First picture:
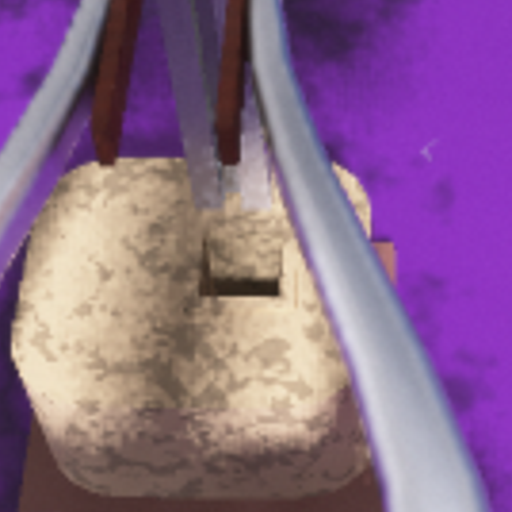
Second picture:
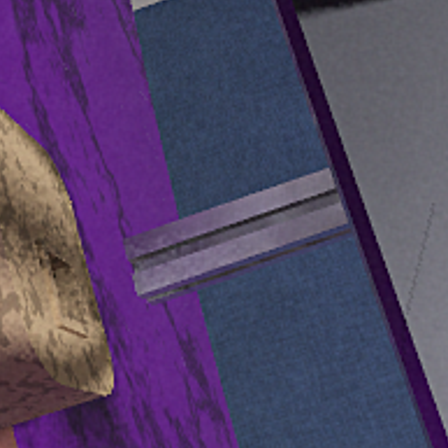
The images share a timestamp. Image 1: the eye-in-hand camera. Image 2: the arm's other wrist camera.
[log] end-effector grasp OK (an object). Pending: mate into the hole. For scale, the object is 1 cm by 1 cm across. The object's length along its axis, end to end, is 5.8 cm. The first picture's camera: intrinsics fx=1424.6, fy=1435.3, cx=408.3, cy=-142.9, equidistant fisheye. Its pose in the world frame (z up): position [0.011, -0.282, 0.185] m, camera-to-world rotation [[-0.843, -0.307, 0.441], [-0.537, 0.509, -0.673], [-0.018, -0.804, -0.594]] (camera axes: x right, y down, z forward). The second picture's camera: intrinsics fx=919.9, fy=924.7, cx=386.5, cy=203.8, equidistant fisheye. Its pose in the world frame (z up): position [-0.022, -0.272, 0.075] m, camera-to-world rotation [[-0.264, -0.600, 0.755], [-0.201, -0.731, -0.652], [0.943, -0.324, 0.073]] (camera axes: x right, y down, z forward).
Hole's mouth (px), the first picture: [241, 263]
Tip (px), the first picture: [235, 180]
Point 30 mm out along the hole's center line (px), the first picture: [216, 111]
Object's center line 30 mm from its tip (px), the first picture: [210, 12]
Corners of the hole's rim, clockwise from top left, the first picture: [203, 232], [283, 231], [281, 296], [198, 296]
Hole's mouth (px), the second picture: [66, 288]
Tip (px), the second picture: [137, 273]
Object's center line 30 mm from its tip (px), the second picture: [302, 216]
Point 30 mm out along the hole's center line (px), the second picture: [231, 231]
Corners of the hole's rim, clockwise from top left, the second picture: [47, 250], [69, 264], [85, 324], [62, 314]
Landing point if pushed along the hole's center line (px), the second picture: [76, 294]
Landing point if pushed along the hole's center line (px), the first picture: [244, 235]

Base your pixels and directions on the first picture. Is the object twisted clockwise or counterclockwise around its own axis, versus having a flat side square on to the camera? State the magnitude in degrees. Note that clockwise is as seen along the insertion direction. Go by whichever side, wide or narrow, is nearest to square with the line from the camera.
Clockwise, 10 degrees

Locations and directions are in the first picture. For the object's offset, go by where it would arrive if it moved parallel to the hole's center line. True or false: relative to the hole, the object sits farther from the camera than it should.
True

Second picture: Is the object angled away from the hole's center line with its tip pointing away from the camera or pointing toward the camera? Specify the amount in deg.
0 degrees

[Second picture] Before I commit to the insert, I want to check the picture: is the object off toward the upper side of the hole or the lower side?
It's off toward the lower side in the picture.

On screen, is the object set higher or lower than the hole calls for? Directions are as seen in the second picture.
lower

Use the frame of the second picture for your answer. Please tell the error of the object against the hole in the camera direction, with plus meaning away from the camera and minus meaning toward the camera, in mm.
+4.6 mm
